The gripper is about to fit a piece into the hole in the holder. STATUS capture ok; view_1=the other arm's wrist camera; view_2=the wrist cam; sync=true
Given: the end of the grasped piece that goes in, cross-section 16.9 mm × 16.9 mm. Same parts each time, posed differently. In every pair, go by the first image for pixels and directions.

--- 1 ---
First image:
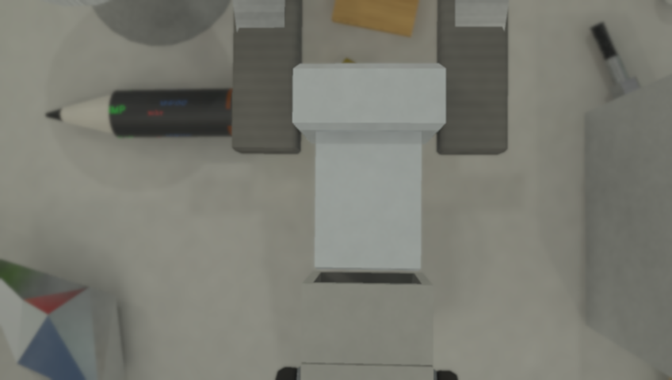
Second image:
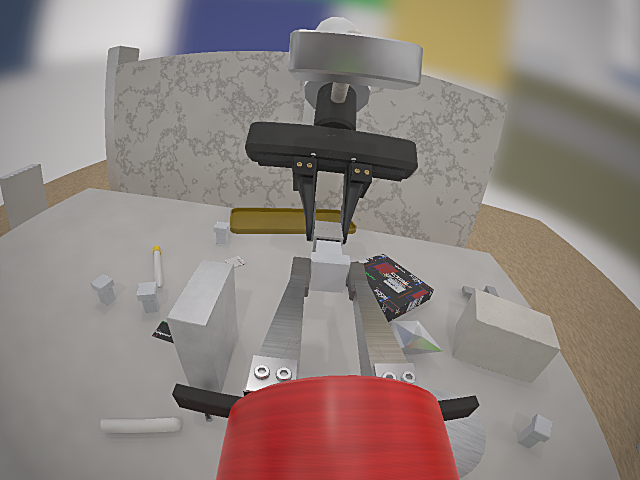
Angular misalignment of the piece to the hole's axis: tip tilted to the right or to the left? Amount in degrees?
0 deg
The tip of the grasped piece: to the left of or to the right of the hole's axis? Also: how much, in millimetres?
0.0 mm

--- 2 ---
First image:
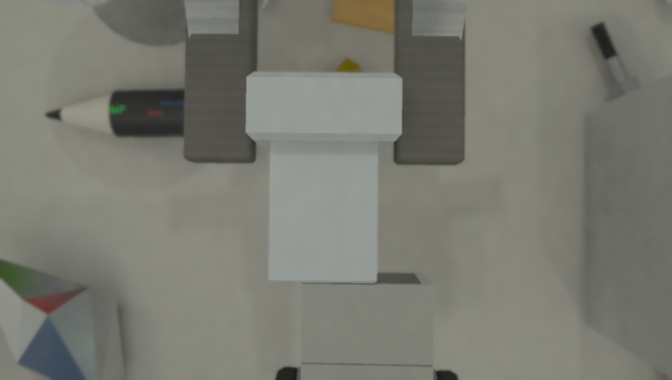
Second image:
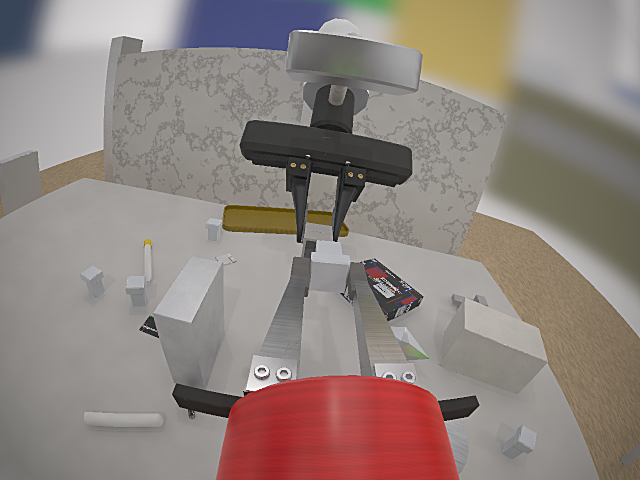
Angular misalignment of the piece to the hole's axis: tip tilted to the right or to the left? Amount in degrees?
0 deg
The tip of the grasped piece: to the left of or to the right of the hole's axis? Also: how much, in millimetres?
left, 7.5 mm
